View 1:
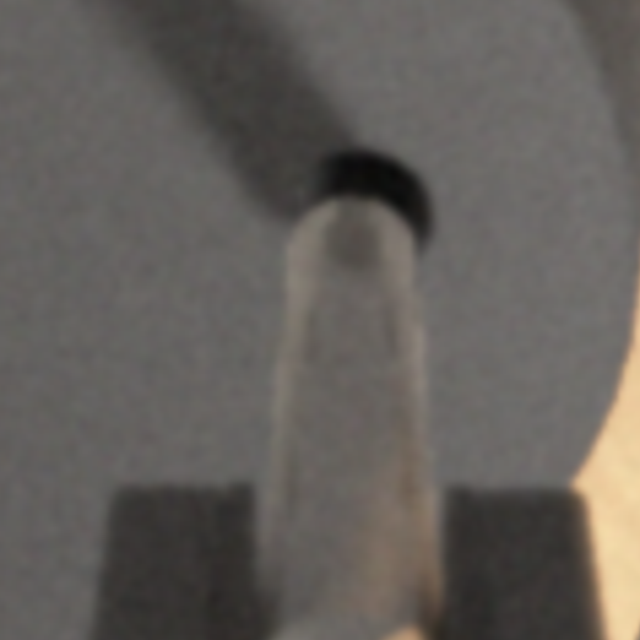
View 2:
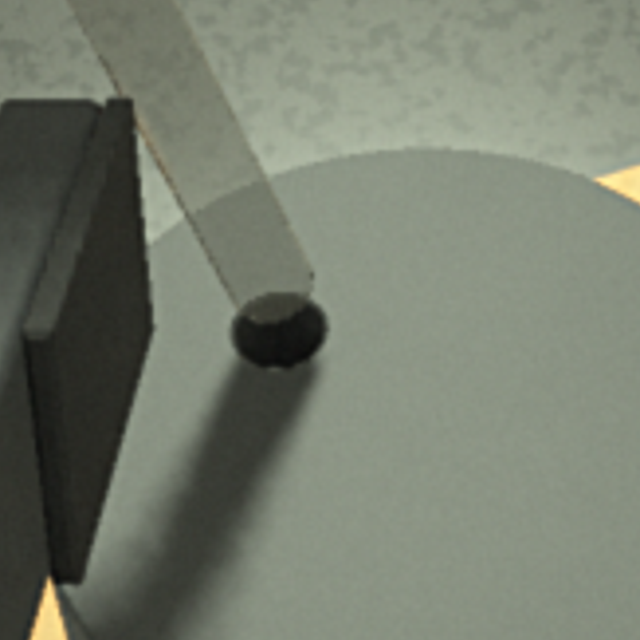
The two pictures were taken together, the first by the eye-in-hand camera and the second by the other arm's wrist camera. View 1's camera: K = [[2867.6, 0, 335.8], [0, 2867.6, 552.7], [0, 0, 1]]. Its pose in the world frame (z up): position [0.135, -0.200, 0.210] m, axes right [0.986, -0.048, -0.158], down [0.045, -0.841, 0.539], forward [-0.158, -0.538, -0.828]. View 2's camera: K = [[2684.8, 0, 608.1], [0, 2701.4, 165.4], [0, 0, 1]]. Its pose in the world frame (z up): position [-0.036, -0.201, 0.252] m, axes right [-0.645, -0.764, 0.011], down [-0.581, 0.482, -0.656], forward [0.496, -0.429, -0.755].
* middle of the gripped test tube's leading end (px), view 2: [275, 291]
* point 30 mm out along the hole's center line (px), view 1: [283, 447]
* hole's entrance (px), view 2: [279, 330]
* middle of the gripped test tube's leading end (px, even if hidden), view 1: [351, 257]
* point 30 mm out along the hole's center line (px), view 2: [252, 125]
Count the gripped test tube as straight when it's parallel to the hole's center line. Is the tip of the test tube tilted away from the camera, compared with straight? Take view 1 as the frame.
Yes
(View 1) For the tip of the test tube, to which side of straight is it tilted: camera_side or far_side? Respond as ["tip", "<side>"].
["tip", "far_side"]
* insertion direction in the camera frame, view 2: [-0.01, 0.66, 0.76]
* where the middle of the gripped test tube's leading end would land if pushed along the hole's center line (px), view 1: [365, 217]
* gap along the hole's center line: 6 mm
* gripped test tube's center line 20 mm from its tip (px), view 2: [205, 157]
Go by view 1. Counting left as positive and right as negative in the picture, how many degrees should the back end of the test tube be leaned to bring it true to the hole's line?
5°
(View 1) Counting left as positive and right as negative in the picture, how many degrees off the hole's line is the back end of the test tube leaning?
-5°
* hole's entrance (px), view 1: [363, 214]
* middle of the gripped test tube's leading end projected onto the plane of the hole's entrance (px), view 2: [280, 328]
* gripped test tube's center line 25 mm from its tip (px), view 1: [350, 384]
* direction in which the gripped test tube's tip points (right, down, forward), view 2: [0.23, 0.64, 0.73]
